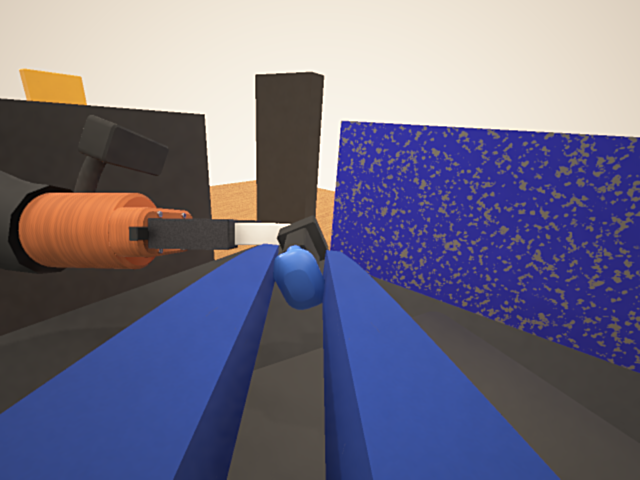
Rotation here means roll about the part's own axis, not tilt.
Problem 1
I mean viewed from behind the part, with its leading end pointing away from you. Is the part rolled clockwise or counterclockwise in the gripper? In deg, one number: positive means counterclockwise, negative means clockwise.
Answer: 29
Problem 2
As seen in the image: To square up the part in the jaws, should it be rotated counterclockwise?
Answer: No
